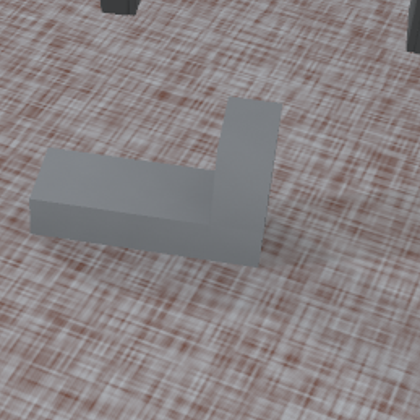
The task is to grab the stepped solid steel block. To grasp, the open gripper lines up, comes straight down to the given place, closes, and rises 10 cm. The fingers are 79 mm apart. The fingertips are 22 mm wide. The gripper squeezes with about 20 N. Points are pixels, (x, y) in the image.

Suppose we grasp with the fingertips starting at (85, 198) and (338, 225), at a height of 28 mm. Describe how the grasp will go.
It's held firmly, and lifts cleanly.
